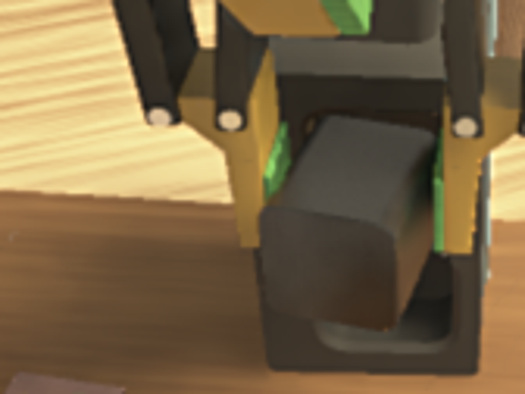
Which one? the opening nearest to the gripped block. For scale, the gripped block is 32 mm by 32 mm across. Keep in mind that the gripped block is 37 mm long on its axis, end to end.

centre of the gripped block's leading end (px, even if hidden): (379, 174)
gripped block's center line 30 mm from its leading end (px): (338, 251)
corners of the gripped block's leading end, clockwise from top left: (316, 112), (440, 132), (439, 233), (321, 213)
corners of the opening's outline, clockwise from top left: (303, 112), (453, 117), (453, 227), (313, 223)
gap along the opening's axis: 11.1 mm
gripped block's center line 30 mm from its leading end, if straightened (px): (365, 260)
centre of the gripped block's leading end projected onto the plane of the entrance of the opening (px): (383, 145)

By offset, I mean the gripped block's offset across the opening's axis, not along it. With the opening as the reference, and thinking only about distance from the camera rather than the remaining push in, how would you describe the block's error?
Closer to the camera than the target

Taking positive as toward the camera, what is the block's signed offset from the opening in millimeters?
+8.8 mm

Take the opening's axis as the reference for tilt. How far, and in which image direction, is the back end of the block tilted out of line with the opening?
12° to the left

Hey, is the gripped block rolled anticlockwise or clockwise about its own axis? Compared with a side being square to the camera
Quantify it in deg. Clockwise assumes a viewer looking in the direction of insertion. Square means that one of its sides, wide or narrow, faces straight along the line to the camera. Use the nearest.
anticlockwise, 23°

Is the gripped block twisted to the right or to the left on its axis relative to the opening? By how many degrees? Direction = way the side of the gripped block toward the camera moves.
0°
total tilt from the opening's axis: 12°
